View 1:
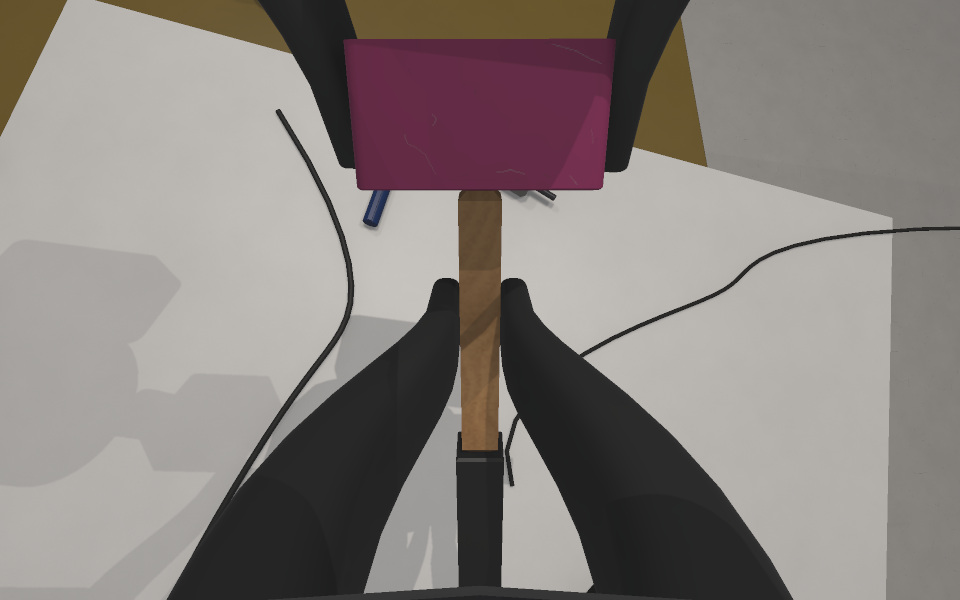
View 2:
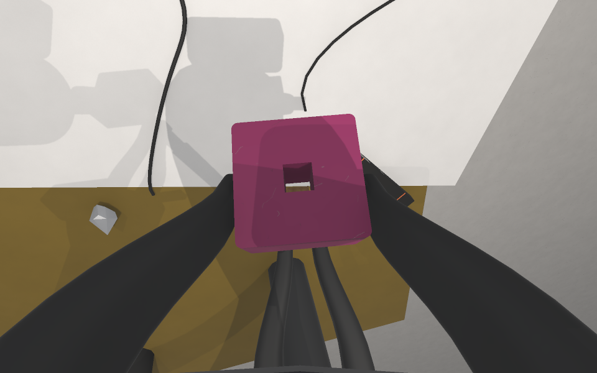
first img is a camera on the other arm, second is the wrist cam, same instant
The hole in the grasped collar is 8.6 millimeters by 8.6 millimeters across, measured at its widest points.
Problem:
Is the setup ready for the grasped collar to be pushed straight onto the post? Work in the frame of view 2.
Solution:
Yes. It's lined up and straight, so push it straight on.
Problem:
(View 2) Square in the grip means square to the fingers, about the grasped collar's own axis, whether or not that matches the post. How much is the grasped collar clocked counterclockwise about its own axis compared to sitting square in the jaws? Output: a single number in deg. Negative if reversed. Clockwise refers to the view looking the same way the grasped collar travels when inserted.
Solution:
5
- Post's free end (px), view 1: [479, 188]
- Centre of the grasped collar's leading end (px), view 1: [480, 171]
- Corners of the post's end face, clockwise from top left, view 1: [466, 186], [493, 186], [493, 191], [466, 191]
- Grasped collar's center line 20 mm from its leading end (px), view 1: [479, 52]
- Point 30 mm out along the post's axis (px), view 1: [479, 6]
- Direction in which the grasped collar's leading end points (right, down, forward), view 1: [0.00, 0.92, 0.38]
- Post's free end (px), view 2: [298, 196]
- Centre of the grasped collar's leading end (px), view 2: [298, 194]
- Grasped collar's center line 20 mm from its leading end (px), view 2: [298, 177]
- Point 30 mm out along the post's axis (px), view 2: [298, 170]
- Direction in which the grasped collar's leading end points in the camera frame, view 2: [0.01, 0.27, 0.96]
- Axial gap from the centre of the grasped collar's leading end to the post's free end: 3.2 mm
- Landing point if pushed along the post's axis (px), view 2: [298, 196]
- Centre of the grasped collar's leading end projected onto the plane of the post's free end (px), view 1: [480, 188]
